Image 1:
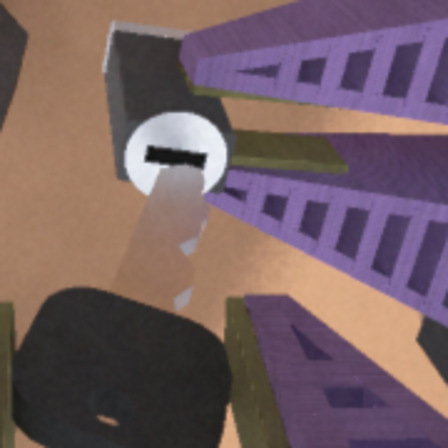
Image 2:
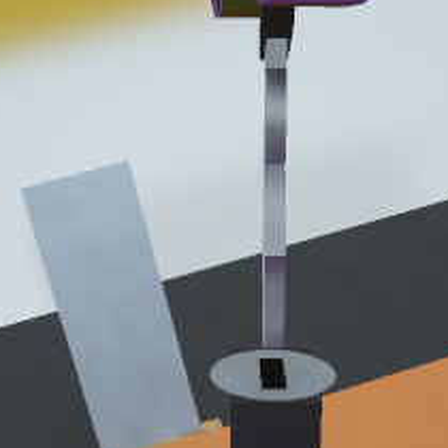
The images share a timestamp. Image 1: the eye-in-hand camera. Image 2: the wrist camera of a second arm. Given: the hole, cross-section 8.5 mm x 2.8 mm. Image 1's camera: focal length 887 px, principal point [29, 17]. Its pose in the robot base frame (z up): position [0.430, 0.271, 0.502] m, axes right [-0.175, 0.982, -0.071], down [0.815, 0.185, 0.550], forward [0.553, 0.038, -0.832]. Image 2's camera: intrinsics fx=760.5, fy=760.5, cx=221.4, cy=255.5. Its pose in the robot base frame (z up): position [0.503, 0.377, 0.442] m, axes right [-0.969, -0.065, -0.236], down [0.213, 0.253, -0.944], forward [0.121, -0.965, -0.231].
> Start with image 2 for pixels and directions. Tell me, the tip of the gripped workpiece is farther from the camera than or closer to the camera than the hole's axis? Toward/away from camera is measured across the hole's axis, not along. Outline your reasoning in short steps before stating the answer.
Image 2: tip at [272, 347], hole at [272, 373]
Image 1: tip at [191, 174], hole at [175, 157]
Let g be the gap along the axis, d the offset away from image 2's camera, and s the offset to the right in image 2
s ≈ 0.0 mm
In image 2 it looks 2.8 mm out along the axis: 0.92 g + 0.4 d = 2.8
In image 1 it looks 1.5 mm across the axis (right is positive): -0.9 d + 0.45 s = 1.5
Solving: g = 3.8 mm, d = -1.7 mm
Answer: closer
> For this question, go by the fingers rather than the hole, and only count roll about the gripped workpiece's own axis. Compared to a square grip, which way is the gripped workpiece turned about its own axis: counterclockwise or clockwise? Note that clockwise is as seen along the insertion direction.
clockwise
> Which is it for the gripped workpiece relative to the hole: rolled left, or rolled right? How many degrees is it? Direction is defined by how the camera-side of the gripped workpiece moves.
1 degree left
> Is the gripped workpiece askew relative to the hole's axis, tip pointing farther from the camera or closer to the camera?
closer
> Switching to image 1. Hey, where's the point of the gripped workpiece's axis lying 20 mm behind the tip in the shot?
[165, 251]
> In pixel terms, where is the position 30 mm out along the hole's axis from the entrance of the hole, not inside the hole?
[210, 298]
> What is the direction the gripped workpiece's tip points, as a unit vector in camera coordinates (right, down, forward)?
[0.31, -0.28, 0.91]
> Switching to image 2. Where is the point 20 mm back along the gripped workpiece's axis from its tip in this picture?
[274, 162]
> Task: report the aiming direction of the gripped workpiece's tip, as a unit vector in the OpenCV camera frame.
[-0.01, 1.00, -0.04]
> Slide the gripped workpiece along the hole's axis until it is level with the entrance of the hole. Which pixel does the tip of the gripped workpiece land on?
[272, 379]
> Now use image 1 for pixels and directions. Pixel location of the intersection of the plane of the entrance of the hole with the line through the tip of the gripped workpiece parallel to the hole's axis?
[187, 159]
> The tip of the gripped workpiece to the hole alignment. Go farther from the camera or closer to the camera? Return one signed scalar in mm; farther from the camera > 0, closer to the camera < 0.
-0.8
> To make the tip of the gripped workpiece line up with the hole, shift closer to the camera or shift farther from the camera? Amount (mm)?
0.8 mm closer
